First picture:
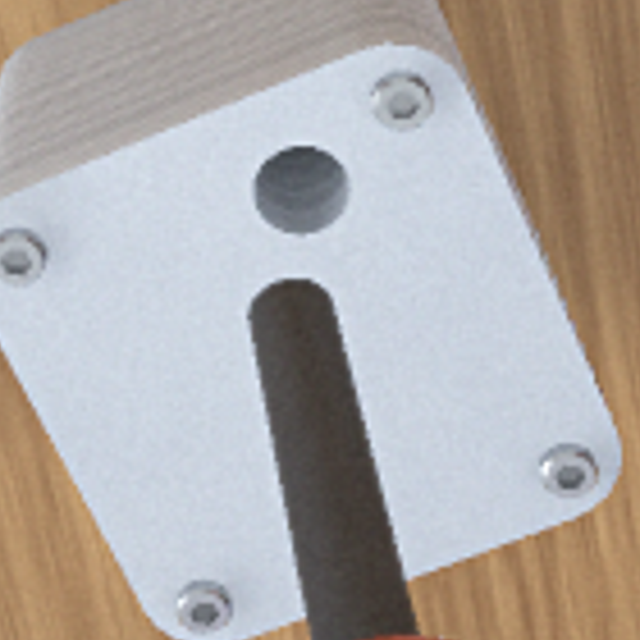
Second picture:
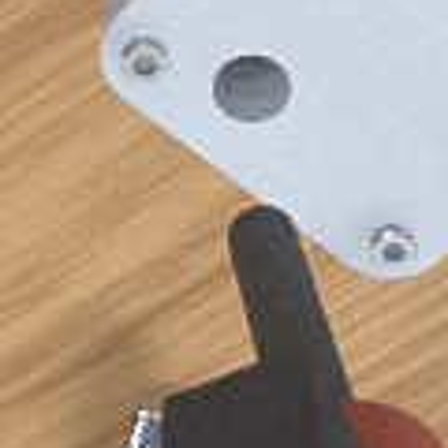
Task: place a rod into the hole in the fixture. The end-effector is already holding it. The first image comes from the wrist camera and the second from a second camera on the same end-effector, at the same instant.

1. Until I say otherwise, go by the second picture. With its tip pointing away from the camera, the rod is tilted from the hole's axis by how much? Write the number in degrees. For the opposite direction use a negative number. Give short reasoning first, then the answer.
If it were straight, the rod would be seen about 38° from end-on
It's seen about 30° from end-on
Its back end leans 38 - 30 = 8° toward the camera, so its tip points away from the camera
Final answer: +8

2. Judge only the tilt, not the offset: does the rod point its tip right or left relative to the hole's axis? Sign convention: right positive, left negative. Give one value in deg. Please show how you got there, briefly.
Tip at (261, 234)
10 mm back along its center line: (278, 290)
If it were straight, that would be at (265, 305)
The difference has a component of 13.1 px right
At about 11.16 px/mm, that's 13.1 / 11.16 = 1.2 mm
Its back end leans asin(1.2 / 10) = 7° that way, so its tip points left
Final answer: -7

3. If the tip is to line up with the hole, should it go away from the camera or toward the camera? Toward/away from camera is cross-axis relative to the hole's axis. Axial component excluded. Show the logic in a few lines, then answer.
The second picture: tip at (261, 234), hole at (251, 89)
The first picture: tip at (290, 309), hole at (301, 190)
Let g be the gap along the axis, d the offset away from the second picture's camera, and s the offset to the right in the second picture
s ≈ 0.0 mm
In the second picture it looks 13.8 mm out along the axis: 0.54 g + 0.84 d = 13.8
In the first picture it looks 8.8 mm out along the axis: 0.46 g - 0.44 d + 0.77 s = 8.8
Solving: g = 21.6 mm, d = 2.6 mm
Final answer: Toward
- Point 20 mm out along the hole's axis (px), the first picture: (319, 308)
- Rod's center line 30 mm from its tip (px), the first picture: (362, 624)
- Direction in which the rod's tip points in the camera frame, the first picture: [-0.08, -0.45, 0.89]
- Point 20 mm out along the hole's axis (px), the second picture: (258, 202)
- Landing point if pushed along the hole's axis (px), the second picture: (253, 109)
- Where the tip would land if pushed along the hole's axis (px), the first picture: (274, 181)

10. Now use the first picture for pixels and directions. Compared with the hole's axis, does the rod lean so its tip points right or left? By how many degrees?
Left, 4°

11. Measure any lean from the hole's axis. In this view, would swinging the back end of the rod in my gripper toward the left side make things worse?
No
